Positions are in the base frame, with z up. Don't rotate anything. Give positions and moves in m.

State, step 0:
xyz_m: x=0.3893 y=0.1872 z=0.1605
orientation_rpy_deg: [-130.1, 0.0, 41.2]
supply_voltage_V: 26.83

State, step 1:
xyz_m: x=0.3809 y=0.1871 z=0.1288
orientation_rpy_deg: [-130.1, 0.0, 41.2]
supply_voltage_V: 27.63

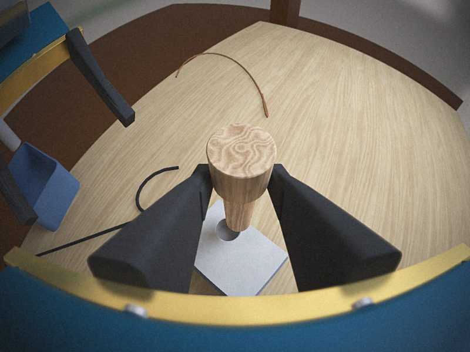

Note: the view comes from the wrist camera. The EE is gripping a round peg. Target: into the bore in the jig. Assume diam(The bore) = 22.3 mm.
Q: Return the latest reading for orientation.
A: [-130.1, 0.0, 41.2]

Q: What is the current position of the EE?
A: x=0.3809 y=0.1871 z=0.1288

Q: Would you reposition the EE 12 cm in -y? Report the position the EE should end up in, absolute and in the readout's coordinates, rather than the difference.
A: x=0.3809 y=0.0671 z=0.1288
